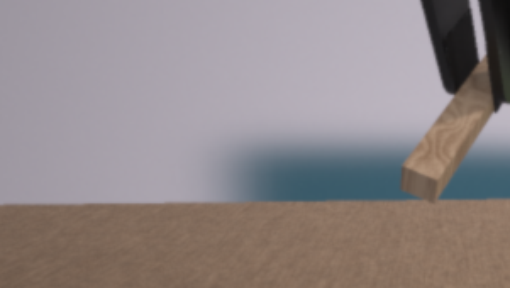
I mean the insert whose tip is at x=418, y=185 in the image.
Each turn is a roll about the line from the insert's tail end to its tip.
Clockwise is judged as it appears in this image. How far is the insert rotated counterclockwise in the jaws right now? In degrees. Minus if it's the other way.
-17.2

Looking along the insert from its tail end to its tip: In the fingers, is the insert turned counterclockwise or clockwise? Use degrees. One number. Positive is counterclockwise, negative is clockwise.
17.2

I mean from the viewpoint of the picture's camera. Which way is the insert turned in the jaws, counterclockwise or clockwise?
clockwise
